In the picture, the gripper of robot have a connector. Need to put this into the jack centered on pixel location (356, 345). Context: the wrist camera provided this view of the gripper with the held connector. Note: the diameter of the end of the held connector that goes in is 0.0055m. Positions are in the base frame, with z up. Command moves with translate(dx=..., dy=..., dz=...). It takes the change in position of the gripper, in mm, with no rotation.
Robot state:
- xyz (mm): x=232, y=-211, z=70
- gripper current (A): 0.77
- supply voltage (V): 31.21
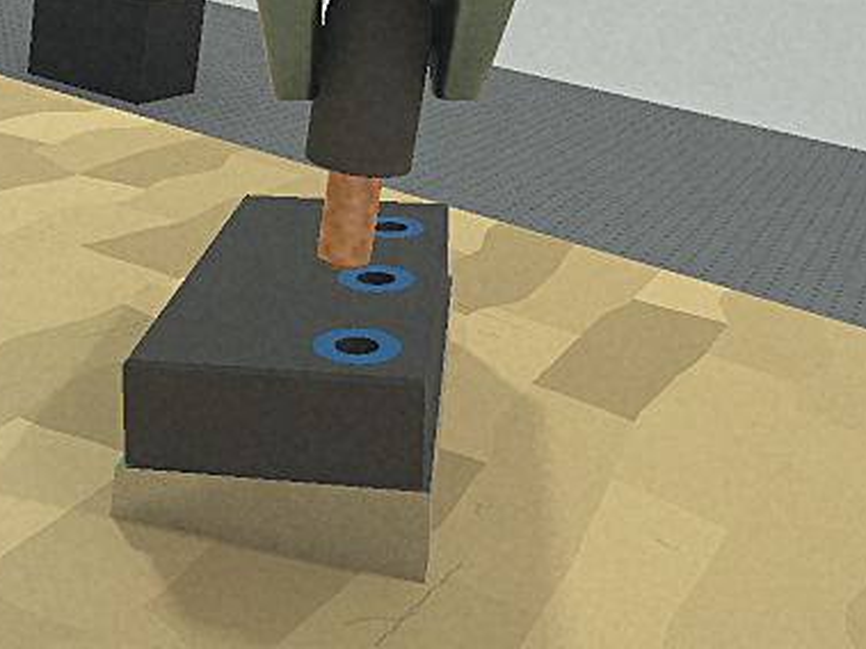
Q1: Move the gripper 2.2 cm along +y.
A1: translate(dx=0, dy=22, dz=0)

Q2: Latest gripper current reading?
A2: 0.77 A
